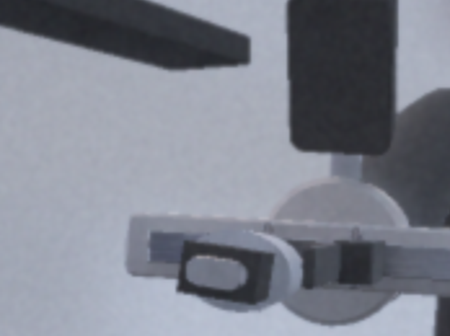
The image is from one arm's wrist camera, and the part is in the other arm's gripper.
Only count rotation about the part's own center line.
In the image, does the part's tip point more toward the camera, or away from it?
toward
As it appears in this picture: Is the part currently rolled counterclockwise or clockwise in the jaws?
clockwise
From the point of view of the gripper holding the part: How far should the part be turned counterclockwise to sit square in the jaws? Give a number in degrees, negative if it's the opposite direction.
-6
